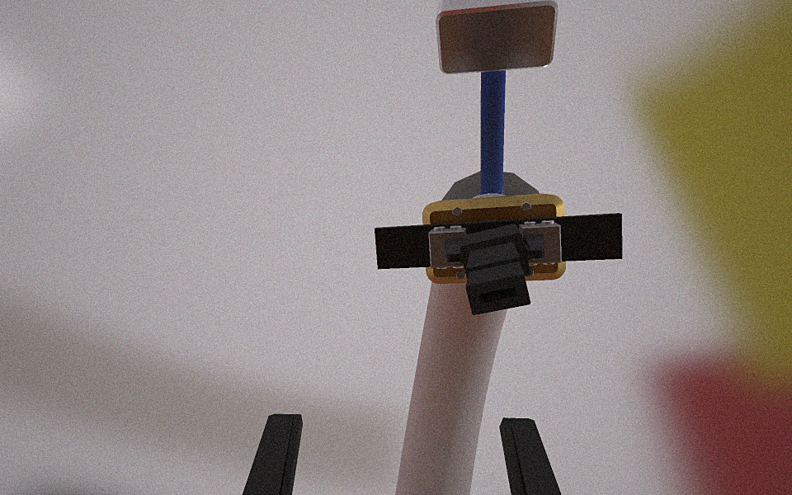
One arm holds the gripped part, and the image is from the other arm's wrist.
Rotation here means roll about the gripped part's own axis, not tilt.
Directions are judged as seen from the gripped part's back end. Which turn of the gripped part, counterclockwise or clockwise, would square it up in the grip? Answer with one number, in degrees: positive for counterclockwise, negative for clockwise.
+10

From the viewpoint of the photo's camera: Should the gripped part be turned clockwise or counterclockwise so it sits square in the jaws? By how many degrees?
10° clockwise

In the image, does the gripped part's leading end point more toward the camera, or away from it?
toward
